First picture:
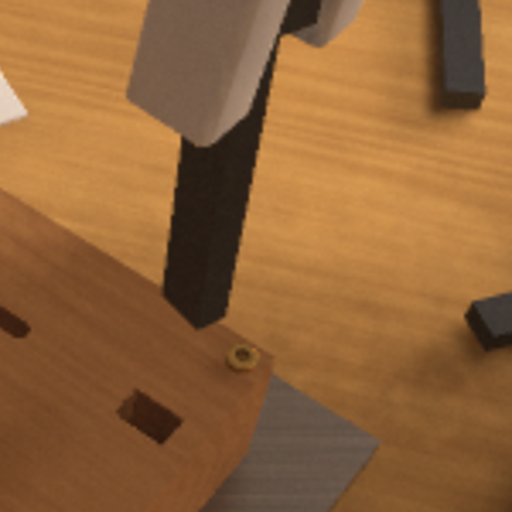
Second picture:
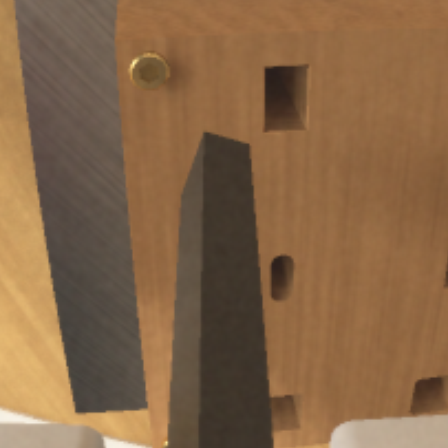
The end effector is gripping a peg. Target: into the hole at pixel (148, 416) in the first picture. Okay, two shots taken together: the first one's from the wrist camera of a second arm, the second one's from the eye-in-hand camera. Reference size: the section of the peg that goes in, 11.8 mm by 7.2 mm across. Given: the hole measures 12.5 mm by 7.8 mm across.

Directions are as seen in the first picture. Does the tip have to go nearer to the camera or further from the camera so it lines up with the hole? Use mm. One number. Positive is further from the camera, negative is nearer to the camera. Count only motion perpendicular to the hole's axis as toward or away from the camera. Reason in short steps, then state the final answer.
The first picture: tip at (193, 305), hole at (148, 416)
The second picture: tip at (214, 169), hole at (286, 99)
Let g be the gap along the axis, d the offset away from the first picture's camera, and s the offset to the right in the first picture
s ≈ 5.3 mm
In the first picture it looks 23.3 mm out along the axis: 0.52 g + 0.85 d - 0.02 s = 23.3
In the second picture it looks -14.5 mm across the axis (right is positive): -1.0 d - 0.05 s = -14.5
Solving: g = 21.7 mm, d = 14.2 mm
Answer: -14.2

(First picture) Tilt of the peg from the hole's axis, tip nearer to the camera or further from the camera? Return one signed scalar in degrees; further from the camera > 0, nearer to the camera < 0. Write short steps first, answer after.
If it were straight, the peg would be seen about 37° from end-on
It's seen about 44° from end-on
Its rear end leans 44 - 37 = 7° further from the camera, so its tip points nearer to the camera
Answer: -7

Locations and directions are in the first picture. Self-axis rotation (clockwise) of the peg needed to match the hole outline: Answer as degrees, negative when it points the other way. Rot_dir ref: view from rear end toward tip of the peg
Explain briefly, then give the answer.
Across its tip, its midline runs from (178, 312) to (207, 299)
Matched to the hole, that would run from (182, 315) to (203, 295)
So it's rolled about 19° clockwise
Answer: -19

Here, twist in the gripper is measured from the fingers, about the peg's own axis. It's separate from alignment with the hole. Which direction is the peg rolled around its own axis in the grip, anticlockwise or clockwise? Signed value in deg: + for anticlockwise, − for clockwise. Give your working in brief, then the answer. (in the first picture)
Across its tip, its midline runs from (178, 312) to (207, 299)
Square in the fingers, that would run from (182, 315) to (203, 295)
So it's rolled about 19° clockwise
Answer: -19
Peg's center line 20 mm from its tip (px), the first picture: (205, 231)
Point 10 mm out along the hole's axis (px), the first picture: (152, 390)
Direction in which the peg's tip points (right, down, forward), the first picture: [0.02, 0.64, 0.76]
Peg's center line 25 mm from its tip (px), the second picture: (215, 273)
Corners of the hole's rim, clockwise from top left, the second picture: (264, 67), (308, 65), (306, 130), (264, 132)
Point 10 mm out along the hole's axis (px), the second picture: (297, 121)
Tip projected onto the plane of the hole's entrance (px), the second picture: (202, 114)
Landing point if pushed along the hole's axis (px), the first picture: (182, 365)
